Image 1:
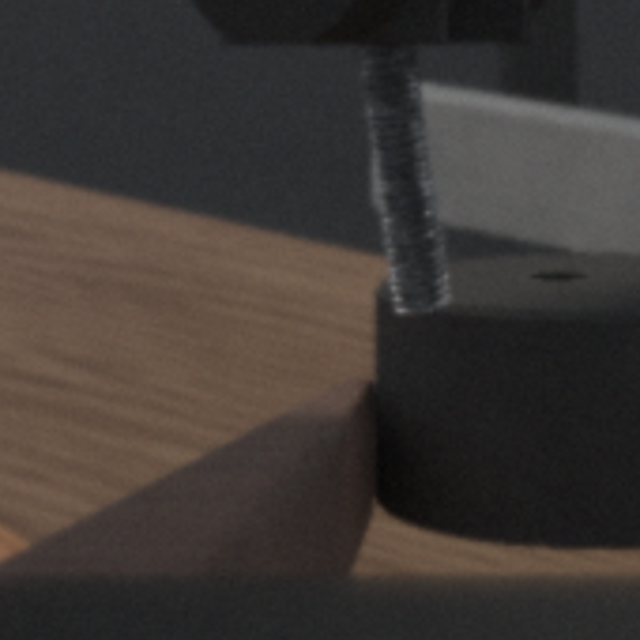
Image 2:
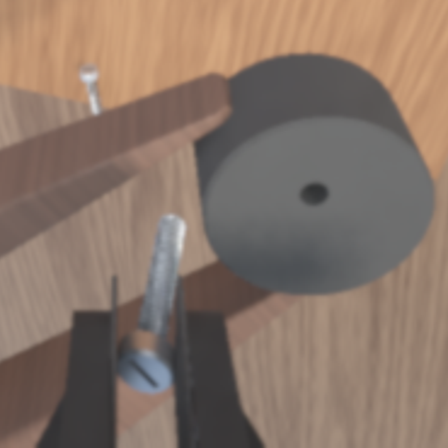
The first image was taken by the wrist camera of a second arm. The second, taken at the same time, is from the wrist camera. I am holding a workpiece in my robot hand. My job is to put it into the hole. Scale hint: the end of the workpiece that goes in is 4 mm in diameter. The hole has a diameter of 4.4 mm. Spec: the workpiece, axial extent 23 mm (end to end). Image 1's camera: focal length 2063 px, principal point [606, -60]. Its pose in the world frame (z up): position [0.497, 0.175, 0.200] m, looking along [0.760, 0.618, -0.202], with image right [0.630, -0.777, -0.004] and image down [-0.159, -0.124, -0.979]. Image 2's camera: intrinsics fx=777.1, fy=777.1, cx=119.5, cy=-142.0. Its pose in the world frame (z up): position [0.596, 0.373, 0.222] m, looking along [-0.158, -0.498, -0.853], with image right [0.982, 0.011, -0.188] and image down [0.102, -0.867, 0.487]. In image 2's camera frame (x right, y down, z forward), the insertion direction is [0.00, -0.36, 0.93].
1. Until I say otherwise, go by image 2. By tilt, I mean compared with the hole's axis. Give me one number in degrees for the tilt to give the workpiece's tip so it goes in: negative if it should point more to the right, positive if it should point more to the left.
+12°
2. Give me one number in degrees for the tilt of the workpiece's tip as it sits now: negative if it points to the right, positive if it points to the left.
-12°
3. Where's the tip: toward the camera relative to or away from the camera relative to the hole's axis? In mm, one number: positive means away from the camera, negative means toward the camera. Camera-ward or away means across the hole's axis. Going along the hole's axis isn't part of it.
1.0
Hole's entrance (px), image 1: [558, 276]
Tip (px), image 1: [422, 306]
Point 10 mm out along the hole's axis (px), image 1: [558, 146]
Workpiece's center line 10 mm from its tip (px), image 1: [403, 162]
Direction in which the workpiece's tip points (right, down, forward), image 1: [0.12, 0.98, 0.15]
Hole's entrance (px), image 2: [314, 194]
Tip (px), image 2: [172, 223]
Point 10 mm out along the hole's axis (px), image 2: [331, 250]
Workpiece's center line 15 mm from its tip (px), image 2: [155, 314]
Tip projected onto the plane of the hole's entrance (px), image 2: [172, 221]
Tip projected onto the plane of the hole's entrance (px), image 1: [422, 314]
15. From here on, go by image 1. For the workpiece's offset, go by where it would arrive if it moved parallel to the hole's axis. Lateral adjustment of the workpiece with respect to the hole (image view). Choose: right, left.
Right
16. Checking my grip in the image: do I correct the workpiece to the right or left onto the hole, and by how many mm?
Right, 9.8 mm
